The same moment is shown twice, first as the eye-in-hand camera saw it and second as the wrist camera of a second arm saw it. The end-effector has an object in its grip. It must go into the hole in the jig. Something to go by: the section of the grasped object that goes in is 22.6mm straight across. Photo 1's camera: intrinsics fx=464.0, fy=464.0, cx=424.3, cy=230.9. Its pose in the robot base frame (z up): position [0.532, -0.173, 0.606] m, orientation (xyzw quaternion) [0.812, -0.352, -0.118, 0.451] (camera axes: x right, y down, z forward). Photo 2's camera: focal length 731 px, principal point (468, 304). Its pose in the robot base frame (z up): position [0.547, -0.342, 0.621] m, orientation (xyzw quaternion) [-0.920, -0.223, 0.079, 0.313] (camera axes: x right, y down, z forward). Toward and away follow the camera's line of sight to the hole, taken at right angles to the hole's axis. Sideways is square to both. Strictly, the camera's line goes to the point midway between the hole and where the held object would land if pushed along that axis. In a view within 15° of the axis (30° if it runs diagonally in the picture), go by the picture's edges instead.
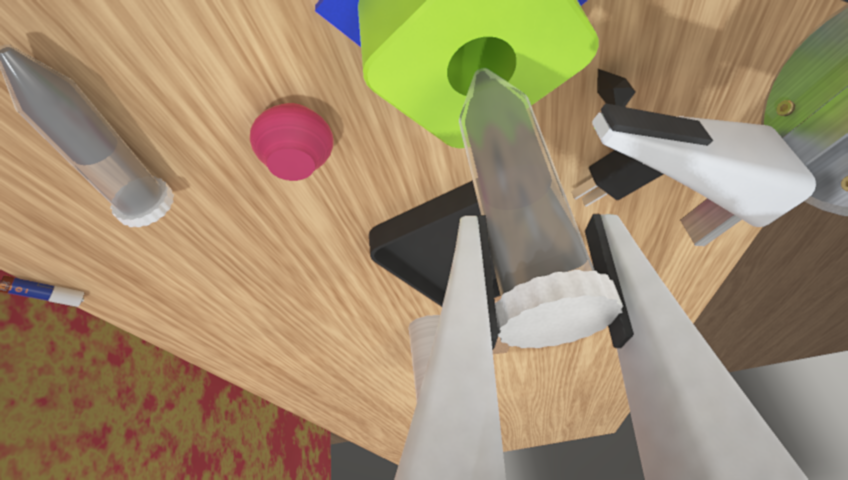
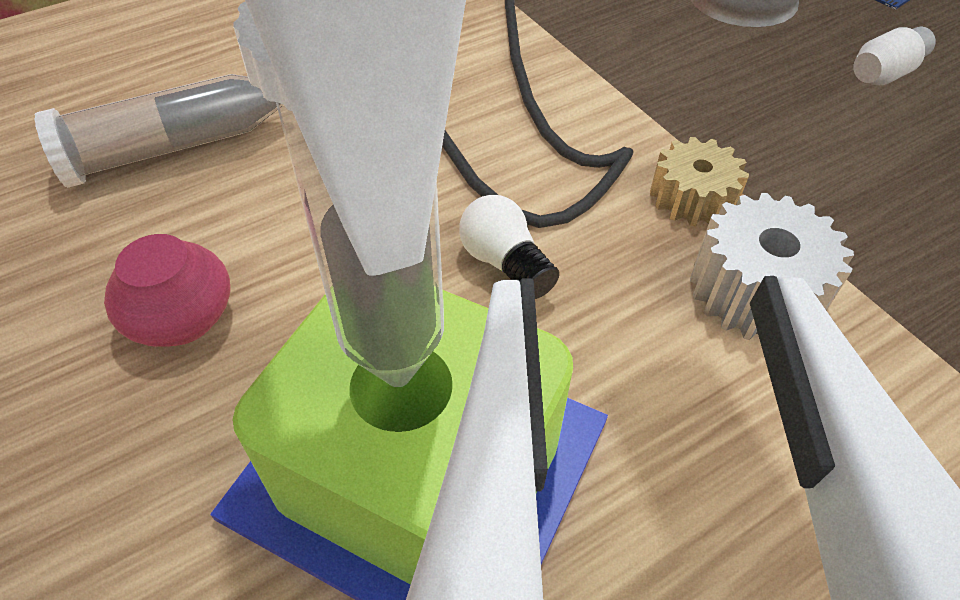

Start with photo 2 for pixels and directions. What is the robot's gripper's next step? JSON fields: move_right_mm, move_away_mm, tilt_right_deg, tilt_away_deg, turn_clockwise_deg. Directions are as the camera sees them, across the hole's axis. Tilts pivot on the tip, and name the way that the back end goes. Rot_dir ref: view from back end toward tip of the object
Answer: {"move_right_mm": 0.3, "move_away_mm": -0.5, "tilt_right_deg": 0, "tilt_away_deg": 0, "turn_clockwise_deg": 0}
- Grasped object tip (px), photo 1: (482, 75)
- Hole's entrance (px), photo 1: (481, 68)
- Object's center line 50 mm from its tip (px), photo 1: (517, 188)
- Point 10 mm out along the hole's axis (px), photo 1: (487, 87)
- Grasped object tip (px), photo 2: (398, 376)
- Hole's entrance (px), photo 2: (401, 385)
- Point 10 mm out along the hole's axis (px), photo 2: (397, 362)
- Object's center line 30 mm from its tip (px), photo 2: (385, 296)
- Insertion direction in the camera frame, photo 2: [0.01, 0.61, 0.79]
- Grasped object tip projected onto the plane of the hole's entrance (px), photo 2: (399, 384)
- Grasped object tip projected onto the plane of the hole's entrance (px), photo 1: (480, 69)
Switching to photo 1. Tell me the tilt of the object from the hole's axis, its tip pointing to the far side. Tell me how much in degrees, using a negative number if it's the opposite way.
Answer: 0
